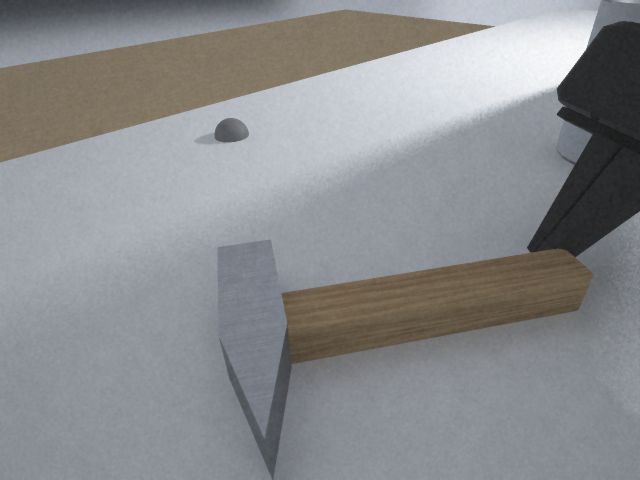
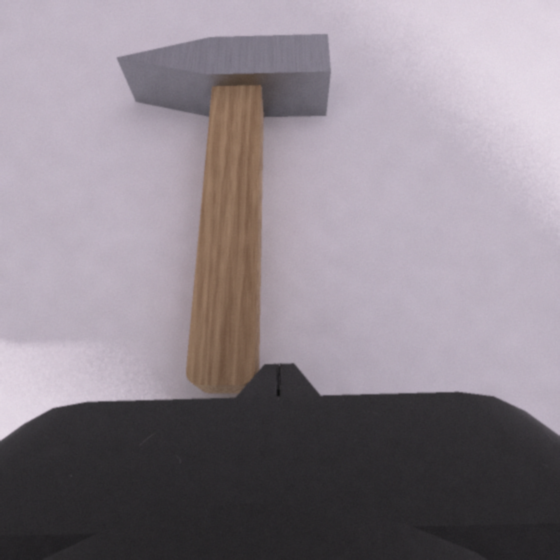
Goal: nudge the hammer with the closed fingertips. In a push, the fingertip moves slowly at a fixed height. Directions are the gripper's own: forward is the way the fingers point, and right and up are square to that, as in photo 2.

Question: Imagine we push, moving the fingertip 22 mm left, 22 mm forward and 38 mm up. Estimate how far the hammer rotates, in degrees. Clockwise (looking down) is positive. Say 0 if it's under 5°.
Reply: 11
